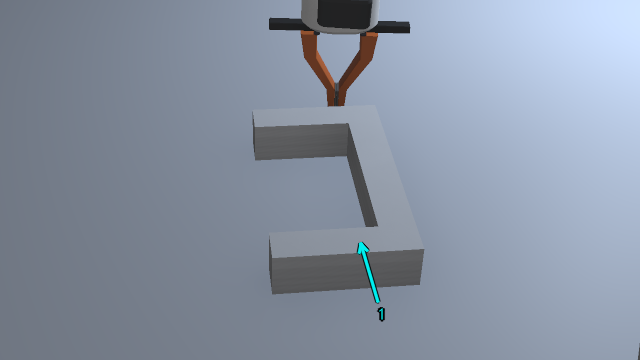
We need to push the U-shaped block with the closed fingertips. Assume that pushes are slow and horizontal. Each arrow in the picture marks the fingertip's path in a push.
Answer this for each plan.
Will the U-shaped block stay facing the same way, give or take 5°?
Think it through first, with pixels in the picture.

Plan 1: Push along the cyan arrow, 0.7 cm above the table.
Center of mass: (348, 188)
Path: (377, 301) to (360, 243)
The line of the push goes through the center of mass.
That leaves almost no lever to turn it.
Answer: Yes
